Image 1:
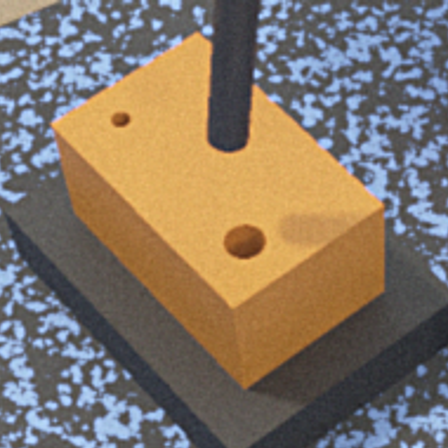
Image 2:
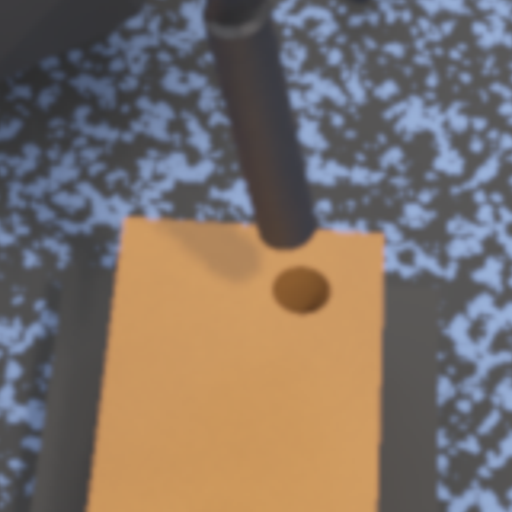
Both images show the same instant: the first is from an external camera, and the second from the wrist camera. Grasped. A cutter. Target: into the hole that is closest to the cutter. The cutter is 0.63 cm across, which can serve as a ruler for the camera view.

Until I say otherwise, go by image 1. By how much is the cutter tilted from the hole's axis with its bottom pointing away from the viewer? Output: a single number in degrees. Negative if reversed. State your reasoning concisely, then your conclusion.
If it were straight, the cutter would be seen about 41° from end-on
It's seen about 49° from end-on
Its top leans 49 - 41 = 8° away from the viewer, so its bottom points toward the viewer
So: -8

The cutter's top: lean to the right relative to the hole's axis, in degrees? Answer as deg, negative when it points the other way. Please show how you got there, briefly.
Bottom at (227, 141)
20 mm back along its center line: (235, 28)
If it were straight, that would be at (214, 41)
The difference has a component of 22.2 px to the right
At about 7.35 px/mm, that's 22.2 / 7.35 = 3.0 mm
Its top leans asin(3.0 / 20) = 9° that way, so its bottom points to the left
So: 9

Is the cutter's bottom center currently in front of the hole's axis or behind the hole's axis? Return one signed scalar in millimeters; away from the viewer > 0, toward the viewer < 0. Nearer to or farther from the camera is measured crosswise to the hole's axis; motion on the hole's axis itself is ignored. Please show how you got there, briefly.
Image 1: bottom at (227, 141), hole at (244, 241)
Image 2: bottom at (288, 230), hole at (301, 290)
Let g be the gap along the axis, d the offset away from image 1's camera, and s the offset to the right in image 1
s ≈ -0.7 mm
In image 1 it looks 14.6 mm out along the axis: 0.61 g + 0.79 d = 14.6
In image 2 it looks 6.0 mm out along the axis: 0.58 g - 0.7 d + 0.41 s = 6.0
Solving: g = 17.2 mm, d = 5.2 mm
So: 5.2
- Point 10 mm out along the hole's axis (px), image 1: (239, 200)
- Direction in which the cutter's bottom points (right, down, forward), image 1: [-0.12, 0.56, 0.82]
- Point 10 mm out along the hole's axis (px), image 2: (306, 237)
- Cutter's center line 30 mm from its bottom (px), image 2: (241, 34)
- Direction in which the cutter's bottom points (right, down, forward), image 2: [0.19, 0.53, 0.82]
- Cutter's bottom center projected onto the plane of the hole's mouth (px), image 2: (280, 323)
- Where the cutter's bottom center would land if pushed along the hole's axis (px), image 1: (236, 216)

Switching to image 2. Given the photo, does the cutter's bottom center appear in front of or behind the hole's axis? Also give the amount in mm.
In front, 4.7 mm

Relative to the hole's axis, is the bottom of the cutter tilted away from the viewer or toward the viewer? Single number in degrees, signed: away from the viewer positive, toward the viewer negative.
1
